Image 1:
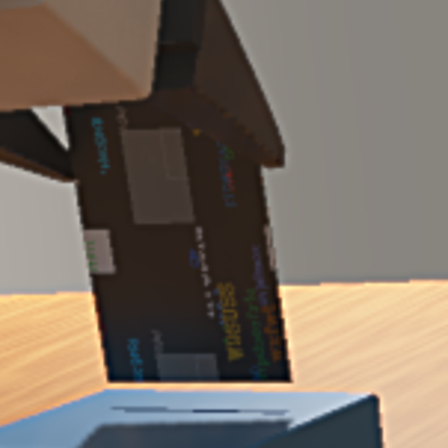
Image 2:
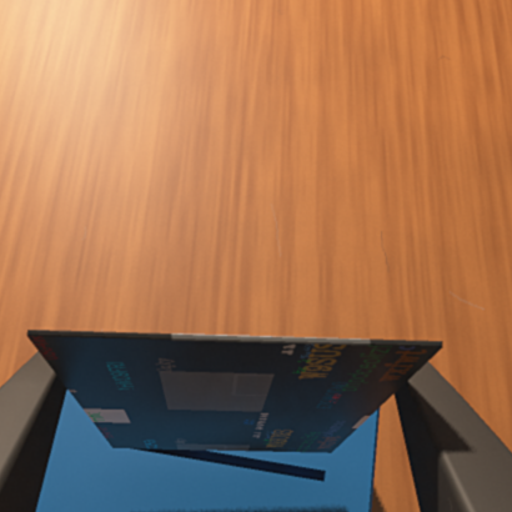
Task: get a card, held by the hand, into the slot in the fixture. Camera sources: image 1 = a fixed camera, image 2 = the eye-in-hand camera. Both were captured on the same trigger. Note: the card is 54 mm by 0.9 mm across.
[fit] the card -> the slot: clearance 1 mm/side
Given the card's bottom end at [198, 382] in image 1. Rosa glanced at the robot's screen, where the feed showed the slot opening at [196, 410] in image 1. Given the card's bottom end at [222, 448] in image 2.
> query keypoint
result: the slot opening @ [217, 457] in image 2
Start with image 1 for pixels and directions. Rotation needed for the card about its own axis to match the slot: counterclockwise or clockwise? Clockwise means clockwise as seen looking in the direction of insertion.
Clockwise

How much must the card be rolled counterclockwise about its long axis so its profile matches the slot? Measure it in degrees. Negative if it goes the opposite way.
-9

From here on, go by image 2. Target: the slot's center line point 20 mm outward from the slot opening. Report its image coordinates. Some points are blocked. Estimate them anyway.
[216, 430]

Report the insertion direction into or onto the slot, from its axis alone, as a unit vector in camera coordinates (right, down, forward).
[-0.02, 0.45, 0.89]

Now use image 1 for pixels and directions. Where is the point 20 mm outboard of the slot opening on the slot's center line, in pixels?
[189, 337]

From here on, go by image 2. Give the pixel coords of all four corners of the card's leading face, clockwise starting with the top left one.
[118, 444], [325, 449], [325, 453], [118, 448]

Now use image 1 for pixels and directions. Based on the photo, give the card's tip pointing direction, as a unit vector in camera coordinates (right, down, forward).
[0.16, 0.96, 0.25]

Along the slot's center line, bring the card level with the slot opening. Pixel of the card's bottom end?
[201, 410]

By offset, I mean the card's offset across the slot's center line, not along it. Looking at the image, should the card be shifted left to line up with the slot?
Yes

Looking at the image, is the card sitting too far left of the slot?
No

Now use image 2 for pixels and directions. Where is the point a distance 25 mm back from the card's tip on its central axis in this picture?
[225, 429]

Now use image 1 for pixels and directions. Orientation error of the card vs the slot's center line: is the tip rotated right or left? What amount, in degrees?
3° right

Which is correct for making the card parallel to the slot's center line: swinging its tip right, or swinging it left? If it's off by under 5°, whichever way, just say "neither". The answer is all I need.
neither

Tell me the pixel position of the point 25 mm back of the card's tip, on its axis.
[184, 294]

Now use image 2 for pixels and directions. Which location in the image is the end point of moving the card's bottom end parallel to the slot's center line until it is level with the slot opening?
[222, 458]

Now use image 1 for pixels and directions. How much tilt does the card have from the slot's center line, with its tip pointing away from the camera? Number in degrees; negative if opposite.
9

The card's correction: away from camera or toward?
Away from the camera.

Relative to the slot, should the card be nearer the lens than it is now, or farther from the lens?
Farther

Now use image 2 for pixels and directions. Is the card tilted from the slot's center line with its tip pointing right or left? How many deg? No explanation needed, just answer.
1° left

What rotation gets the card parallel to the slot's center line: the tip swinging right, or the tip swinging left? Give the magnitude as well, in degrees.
1° right
